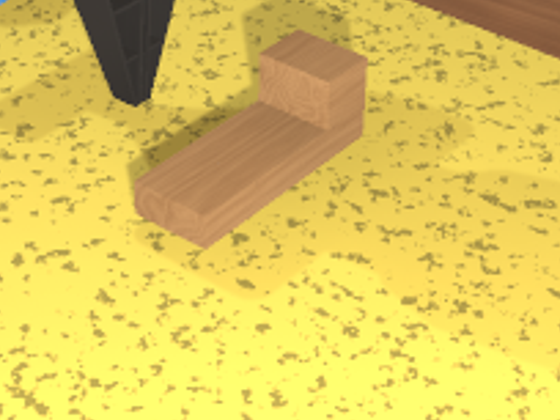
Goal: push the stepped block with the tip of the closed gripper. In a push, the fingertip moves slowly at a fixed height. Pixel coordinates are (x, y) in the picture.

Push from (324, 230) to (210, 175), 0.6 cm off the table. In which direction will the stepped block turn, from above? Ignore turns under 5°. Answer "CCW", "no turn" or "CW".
CW
